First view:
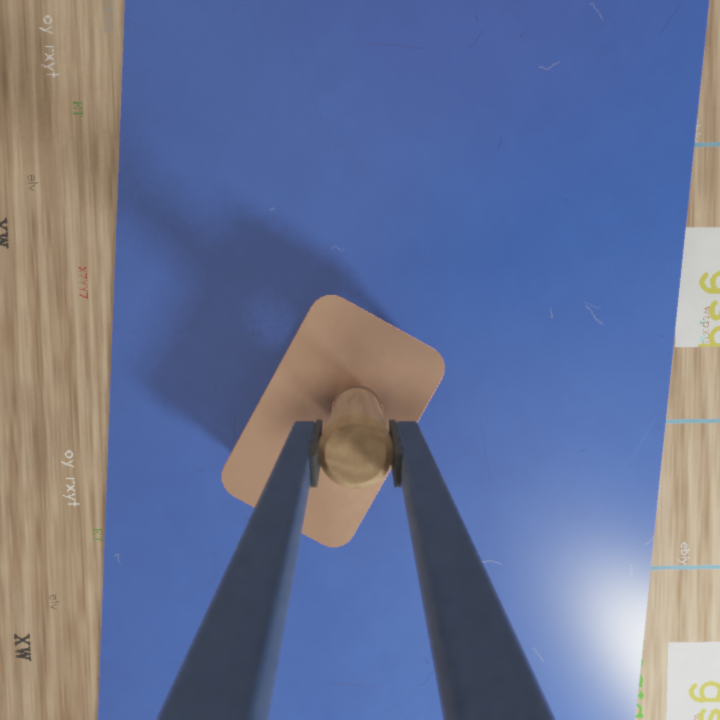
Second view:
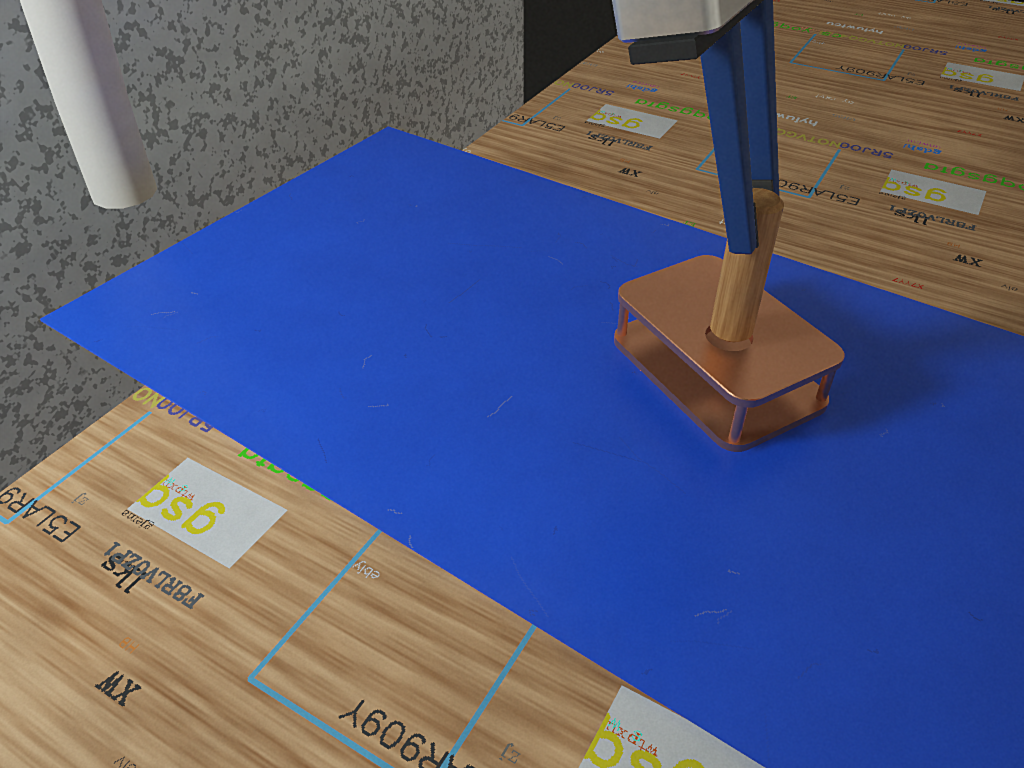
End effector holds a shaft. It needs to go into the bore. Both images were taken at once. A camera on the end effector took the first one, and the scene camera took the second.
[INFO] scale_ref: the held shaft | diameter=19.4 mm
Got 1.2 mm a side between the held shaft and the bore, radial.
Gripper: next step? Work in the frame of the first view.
It's lined up and straight, so push it straight in.
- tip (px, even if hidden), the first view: [356, 410]
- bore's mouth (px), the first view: [357, 410]
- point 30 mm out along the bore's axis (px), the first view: [357, 423]
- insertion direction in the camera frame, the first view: [0.00, -0.05, 1.00]
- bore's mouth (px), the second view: [729, 335]
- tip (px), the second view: [730, 331]
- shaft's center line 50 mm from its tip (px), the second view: [751, 237]
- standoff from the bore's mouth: 2.5 mm
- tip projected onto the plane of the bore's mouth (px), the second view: [730, 335]
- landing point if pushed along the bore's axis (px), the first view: [356, 409]
